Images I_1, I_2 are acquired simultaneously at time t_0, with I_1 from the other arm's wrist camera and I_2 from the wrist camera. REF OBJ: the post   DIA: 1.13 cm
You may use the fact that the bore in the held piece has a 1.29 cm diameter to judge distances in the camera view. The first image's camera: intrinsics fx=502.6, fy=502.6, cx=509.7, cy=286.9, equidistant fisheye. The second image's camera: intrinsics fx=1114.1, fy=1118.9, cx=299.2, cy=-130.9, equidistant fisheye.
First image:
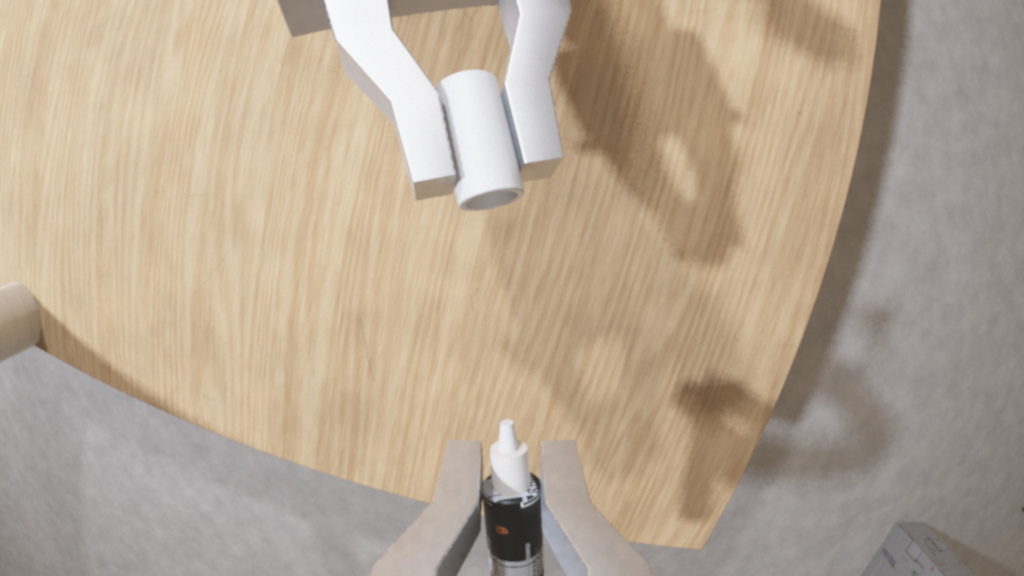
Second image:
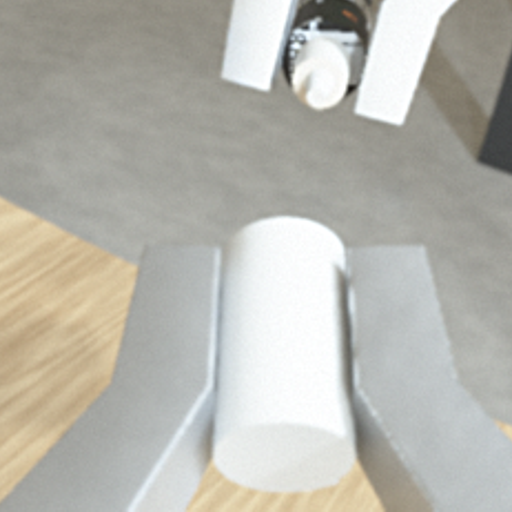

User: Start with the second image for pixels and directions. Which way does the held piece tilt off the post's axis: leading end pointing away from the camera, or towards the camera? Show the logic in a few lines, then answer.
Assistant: If it were straight, the held piece would be seen about 28° from end-on
It's seen about 48° from end-on
Its rear end leans 48 - 28 = 20° away from the camera, so its leading end points towards the camera
Answer: towards

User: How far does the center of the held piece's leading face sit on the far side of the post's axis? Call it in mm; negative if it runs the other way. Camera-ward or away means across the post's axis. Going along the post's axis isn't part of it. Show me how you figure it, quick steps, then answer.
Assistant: The second image: leading end at (283, 258), post at (316, 97)
The first image: leading end at (491, 200), post at (506, 422)
Let g be the gap along the axis, d the offset away from the second image's camera, and s the offset to the right in the second image
s ≈ 0.3 mm
In the second image it looks 22.6 mm out along the axis: 0.34 g + 0.94 d = 22.6
In the first image it looks 52.9 mm out along the axis: 0.87 g + 0.49 d = 52.9
Solving: g = 59.4 mm, d = 2.6 mm
Answer: +2.6

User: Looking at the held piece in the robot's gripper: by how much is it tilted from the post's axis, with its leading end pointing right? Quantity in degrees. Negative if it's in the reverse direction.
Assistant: -9
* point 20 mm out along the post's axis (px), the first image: (502, 354)
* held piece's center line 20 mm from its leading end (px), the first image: (475, 127)
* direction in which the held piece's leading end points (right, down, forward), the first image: [0.22, 0.97, -0.10]
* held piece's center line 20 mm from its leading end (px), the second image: (284, 375)
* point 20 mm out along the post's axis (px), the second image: (307, 136)
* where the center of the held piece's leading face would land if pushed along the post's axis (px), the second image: (314, 112)
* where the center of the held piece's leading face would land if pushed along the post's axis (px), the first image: (505, 417)
